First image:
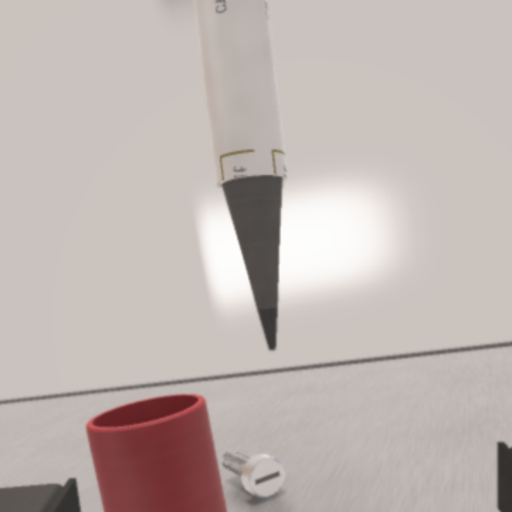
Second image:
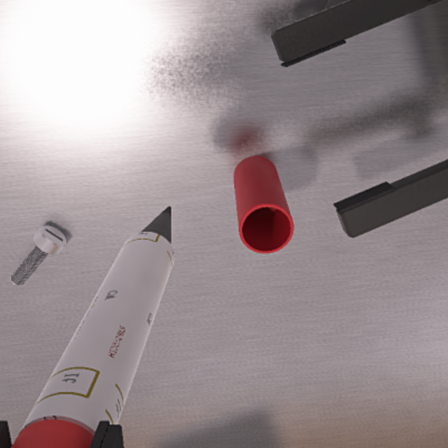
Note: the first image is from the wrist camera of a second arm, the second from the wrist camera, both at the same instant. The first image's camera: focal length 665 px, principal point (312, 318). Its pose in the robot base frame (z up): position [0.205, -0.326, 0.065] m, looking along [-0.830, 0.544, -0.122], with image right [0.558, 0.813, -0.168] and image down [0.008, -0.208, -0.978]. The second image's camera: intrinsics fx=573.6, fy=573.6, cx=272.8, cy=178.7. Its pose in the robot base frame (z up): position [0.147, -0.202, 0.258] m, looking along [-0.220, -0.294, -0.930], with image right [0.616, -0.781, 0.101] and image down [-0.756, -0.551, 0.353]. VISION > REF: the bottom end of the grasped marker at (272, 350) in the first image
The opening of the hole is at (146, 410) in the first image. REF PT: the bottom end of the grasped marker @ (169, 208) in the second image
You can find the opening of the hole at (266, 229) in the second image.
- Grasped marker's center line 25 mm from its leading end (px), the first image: (260, 251)
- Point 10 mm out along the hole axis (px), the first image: (136, 361)
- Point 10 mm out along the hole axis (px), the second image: (268, 240)
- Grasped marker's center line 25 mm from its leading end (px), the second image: (157, 233)
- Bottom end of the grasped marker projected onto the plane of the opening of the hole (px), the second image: (169, 206)
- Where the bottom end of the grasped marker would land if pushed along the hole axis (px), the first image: (274, 358)
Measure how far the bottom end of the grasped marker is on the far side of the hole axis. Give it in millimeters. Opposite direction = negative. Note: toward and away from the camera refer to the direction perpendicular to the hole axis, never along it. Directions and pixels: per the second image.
-13
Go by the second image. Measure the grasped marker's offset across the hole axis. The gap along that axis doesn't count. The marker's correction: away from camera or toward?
Away from the camera.
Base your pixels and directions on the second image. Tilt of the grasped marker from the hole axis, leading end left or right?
Right
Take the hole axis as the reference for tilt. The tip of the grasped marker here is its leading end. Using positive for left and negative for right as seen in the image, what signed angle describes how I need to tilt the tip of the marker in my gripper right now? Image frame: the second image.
6°
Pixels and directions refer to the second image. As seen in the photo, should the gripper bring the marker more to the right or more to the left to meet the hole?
It should bring it more to the right.
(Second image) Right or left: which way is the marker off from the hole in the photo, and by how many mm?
Left, 40 mm
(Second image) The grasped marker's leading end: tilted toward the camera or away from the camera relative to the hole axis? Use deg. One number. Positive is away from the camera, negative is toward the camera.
1
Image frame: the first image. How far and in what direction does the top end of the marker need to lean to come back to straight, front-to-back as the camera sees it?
5° toward the camera
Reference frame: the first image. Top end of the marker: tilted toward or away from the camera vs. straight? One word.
away
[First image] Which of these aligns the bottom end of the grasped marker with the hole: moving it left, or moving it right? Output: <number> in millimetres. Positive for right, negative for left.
-30
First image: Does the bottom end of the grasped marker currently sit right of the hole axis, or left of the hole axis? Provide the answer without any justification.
Right
